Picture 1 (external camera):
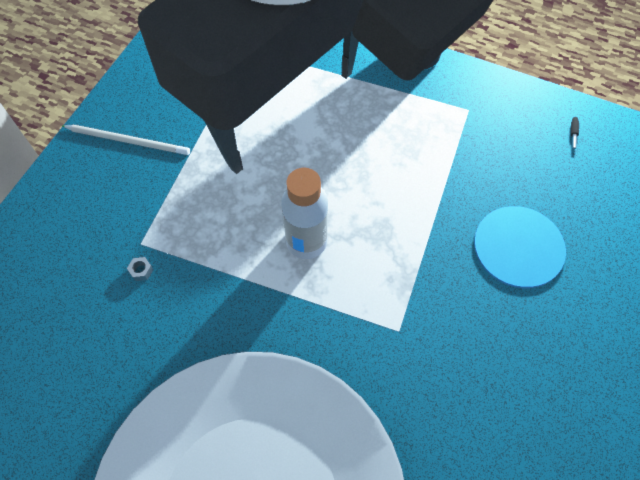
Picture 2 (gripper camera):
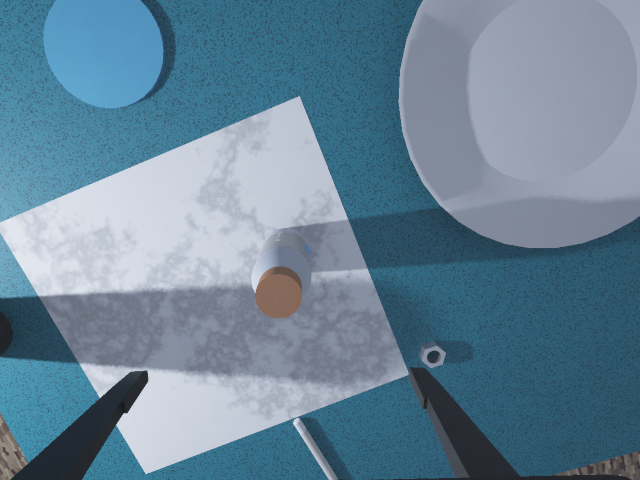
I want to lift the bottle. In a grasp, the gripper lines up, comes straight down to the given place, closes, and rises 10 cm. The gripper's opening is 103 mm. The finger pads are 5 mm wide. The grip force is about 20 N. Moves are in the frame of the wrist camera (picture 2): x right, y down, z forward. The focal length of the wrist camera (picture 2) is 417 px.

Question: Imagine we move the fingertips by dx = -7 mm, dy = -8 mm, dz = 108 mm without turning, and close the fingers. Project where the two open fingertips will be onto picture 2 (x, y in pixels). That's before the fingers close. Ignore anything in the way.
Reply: (206, 309) and (363, 308)

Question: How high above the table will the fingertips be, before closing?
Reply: 84 mm

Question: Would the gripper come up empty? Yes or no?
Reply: Yes
